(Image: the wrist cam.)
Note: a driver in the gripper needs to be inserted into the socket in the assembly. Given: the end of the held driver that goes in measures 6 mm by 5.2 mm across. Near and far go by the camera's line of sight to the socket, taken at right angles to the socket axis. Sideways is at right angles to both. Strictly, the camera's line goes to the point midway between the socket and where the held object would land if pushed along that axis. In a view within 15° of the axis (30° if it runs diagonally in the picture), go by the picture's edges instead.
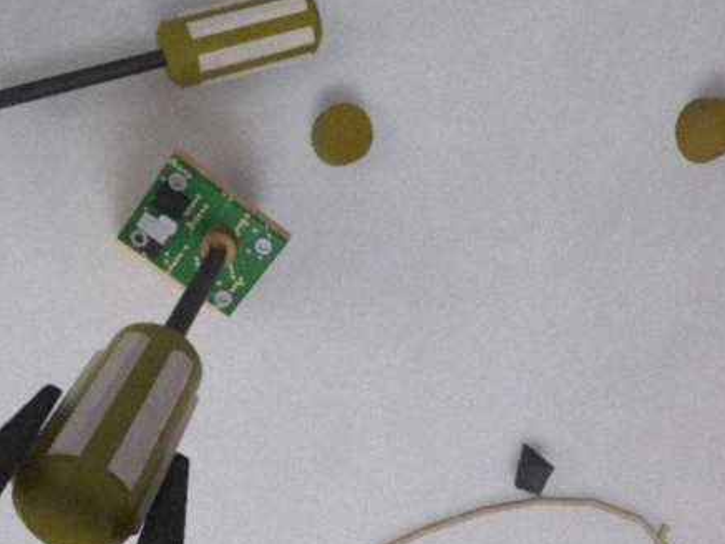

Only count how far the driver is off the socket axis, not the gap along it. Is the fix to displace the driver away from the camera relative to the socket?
Yes
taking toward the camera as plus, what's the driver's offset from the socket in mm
+1.9 mm
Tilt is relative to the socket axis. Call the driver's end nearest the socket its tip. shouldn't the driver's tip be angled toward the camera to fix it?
no
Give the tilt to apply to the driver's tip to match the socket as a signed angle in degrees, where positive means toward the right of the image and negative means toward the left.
-3°
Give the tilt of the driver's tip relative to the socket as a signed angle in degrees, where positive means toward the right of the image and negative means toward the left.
+3°
